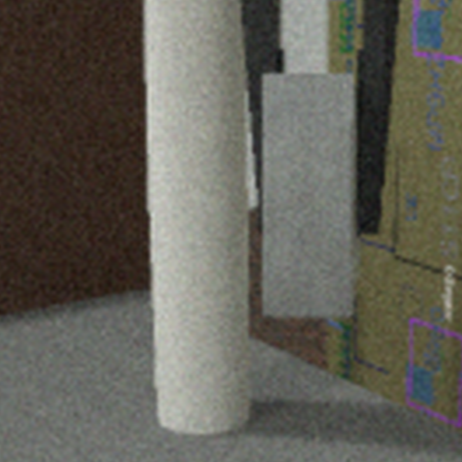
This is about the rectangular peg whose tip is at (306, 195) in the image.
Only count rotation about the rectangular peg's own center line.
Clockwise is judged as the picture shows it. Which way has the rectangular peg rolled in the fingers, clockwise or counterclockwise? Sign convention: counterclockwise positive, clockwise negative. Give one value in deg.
0
